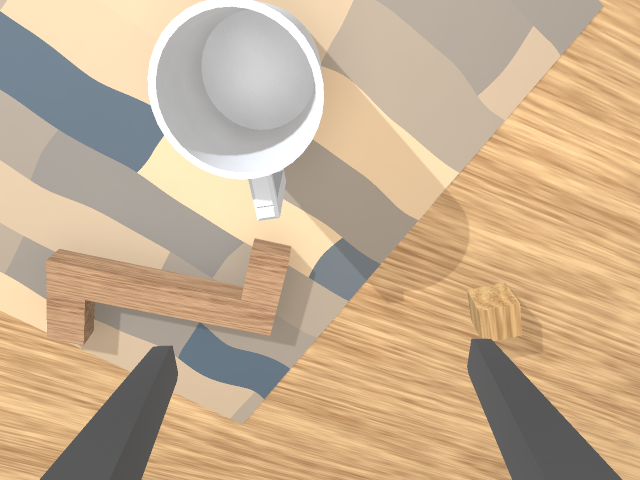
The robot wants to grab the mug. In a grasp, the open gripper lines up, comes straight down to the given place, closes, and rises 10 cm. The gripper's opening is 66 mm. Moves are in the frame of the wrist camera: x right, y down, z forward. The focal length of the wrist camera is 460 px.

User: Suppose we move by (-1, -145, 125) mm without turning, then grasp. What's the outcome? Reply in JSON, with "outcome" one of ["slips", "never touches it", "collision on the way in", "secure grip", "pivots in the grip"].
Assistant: {"outcome": "collision on the way in"}

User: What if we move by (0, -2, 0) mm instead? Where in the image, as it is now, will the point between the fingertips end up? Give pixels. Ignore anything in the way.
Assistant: (322, 347)

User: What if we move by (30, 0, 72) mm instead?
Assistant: (400, 308)

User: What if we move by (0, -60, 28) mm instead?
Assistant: (321, 121)

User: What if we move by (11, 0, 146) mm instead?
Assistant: (340, 288)
